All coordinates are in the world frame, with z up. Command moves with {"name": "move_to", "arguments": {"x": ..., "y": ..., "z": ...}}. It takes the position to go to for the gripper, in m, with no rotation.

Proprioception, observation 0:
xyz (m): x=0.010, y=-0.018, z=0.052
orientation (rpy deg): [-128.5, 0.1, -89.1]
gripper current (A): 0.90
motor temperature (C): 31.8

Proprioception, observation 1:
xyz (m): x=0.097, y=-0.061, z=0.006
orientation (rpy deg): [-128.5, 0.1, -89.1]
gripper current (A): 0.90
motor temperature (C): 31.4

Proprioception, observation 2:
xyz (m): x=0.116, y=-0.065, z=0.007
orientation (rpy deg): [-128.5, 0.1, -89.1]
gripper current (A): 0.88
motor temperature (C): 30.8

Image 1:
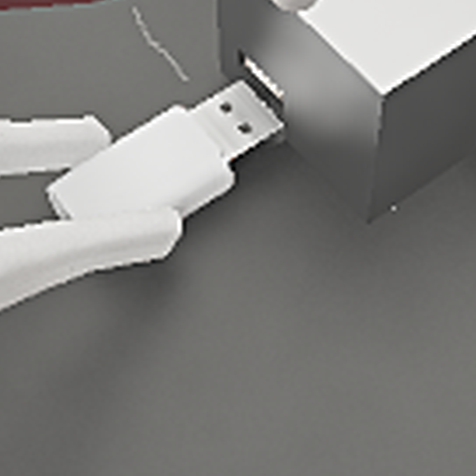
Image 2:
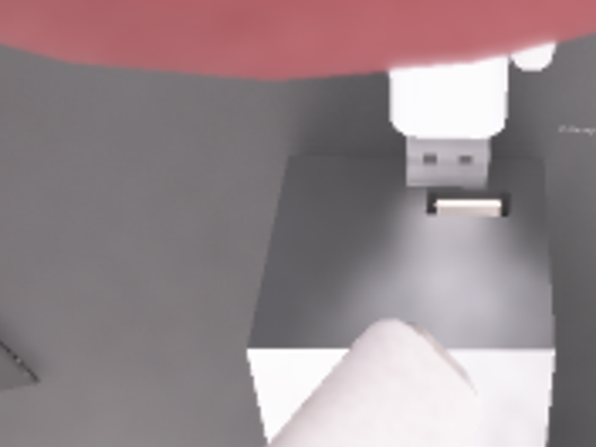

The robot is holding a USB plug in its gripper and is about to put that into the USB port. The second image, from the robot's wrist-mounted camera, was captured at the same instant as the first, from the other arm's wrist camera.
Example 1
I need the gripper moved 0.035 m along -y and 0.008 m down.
{"name": "move_to", "arguments": {"x": 0.116, "y": -0.100, "z": -0.001}}
